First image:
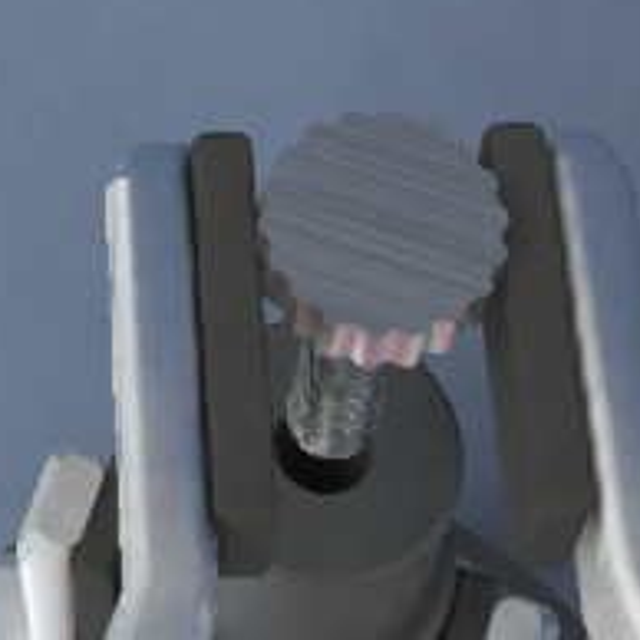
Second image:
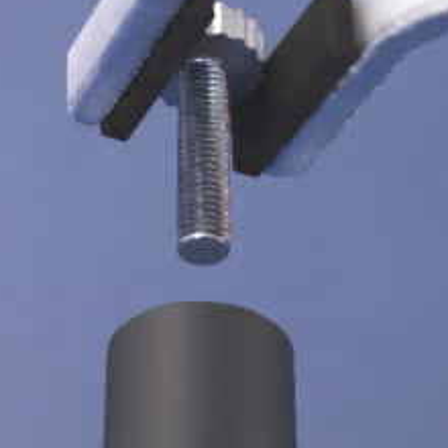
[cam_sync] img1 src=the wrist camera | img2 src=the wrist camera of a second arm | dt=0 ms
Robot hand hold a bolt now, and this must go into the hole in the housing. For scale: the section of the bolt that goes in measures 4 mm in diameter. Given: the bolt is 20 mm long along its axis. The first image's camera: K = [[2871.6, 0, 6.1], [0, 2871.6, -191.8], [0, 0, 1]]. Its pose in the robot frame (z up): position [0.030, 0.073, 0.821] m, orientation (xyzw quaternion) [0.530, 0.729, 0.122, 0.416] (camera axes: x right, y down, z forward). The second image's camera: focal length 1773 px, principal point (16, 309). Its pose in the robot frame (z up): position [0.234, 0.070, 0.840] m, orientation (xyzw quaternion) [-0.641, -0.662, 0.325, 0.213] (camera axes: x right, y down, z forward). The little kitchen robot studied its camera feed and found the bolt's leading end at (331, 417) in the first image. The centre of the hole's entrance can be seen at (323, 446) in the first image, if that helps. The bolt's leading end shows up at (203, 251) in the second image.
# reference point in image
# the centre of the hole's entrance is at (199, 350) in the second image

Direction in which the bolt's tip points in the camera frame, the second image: [-0.06, 0.83, -0.56]
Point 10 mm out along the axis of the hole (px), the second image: (200, 238)
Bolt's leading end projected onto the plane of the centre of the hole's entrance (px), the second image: (202, 337)
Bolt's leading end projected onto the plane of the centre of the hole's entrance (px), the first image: (314, 478)
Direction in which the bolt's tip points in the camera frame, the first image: [0.00, 0.55, 0.84]
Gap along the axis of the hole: 7.6 mm
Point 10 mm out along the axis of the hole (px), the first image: (345, 363)
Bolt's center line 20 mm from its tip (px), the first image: (383, 223)
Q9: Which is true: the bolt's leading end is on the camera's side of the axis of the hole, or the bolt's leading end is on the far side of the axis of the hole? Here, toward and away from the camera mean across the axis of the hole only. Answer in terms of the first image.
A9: Camera's side
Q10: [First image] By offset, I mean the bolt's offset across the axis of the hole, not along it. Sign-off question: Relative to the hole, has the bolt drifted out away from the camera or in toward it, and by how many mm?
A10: In toward the camera, 1.6 mm
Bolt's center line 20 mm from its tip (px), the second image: (203, 47)
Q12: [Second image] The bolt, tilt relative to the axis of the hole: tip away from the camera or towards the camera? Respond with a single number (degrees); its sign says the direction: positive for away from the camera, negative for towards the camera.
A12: 0
